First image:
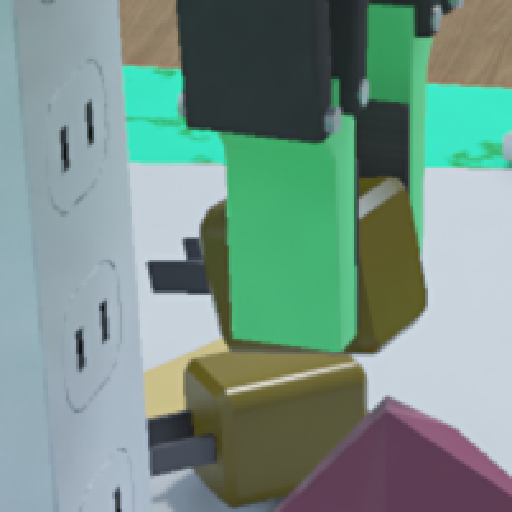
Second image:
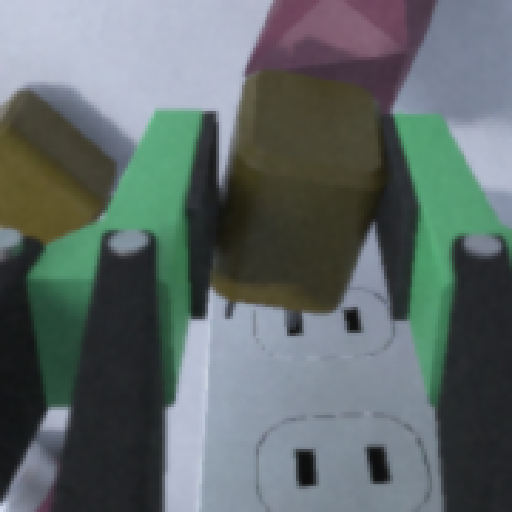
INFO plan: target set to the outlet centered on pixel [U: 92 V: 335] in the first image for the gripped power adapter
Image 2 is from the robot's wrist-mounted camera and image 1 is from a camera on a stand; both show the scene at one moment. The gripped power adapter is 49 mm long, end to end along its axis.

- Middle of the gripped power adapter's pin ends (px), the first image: [168, 265]
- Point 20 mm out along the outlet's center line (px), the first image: [194, 346]
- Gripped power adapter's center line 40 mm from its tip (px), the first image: [350, 266]
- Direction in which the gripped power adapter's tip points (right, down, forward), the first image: [-0.89, -0.04, 0.45]
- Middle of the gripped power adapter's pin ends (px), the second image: [260, 312]
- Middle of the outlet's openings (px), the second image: [323, 321]
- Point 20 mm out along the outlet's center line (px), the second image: [324, 244]
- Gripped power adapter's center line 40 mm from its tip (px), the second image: [304, 158]
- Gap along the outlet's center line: 10.6 mm
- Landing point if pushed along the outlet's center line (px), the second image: [261, 353]
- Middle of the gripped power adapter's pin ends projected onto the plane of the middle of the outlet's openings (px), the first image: [114, 259]
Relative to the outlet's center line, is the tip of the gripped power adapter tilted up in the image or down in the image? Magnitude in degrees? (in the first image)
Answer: Down, 4 deg
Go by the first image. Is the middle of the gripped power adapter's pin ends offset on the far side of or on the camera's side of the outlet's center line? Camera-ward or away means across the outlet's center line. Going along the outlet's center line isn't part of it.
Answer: Far side
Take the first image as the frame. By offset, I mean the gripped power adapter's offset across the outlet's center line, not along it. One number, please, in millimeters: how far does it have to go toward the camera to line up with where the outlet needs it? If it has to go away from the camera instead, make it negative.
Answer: +8.1 mm
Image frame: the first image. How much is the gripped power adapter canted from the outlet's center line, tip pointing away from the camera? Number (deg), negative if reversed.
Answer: +16
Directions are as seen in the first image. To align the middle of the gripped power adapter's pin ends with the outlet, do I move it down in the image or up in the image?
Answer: Down
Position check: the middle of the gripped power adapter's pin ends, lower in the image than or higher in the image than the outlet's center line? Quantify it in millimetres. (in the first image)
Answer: Higher, 14.5 mm
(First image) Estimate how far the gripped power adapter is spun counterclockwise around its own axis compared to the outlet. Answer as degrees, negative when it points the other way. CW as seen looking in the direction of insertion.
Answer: -2
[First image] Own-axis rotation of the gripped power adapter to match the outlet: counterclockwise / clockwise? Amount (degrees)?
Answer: Counterclockwise, 2 deg
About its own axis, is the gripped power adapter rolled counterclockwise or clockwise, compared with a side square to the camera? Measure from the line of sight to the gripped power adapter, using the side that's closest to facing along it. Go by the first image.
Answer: Counterclockwise
